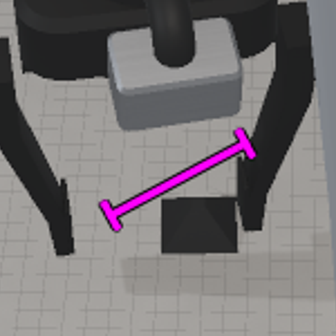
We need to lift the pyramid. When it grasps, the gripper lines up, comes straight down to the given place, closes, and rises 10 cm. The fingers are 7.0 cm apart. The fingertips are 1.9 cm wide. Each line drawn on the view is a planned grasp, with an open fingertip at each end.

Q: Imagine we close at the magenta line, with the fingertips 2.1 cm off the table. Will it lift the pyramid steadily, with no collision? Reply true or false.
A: false
